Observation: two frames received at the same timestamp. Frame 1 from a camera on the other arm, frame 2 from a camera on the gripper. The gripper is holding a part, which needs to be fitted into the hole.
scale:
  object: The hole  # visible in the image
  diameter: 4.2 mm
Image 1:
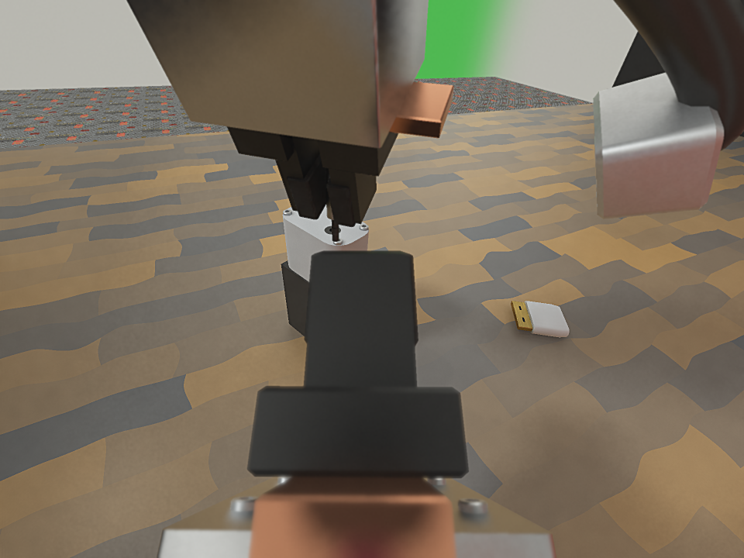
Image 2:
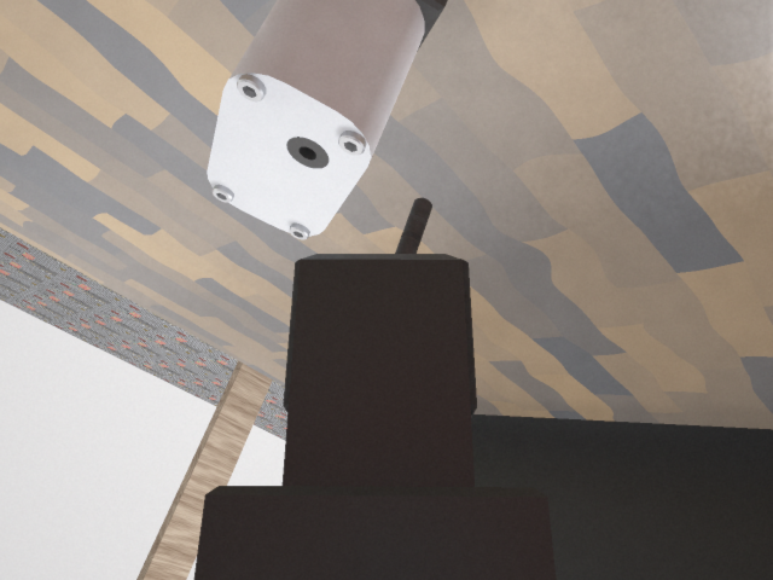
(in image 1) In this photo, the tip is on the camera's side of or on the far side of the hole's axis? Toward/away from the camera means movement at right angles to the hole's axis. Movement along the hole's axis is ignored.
Camera's side

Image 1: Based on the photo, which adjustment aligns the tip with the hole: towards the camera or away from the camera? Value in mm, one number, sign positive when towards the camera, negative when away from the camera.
-34

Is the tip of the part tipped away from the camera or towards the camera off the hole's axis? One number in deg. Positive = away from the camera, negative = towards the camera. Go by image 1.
0
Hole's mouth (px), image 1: (332, 230)
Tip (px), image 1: (335, 240)
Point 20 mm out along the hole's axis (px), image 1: (332, 200)
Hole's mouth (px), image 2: (307, 153)
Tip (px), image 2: (424, 201)
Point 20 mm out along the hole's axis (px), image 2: (272, 225)
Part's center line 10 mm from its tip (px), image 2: (407, 247)
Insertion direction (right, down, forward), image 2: [0.31, -0.85, 0.43]
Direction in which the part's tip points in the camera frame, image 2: [0.31, -0.86, 0.41]
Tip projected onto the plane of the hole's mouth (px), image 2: (445, 141)
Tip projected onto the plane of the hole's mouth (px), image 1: (335, 264)
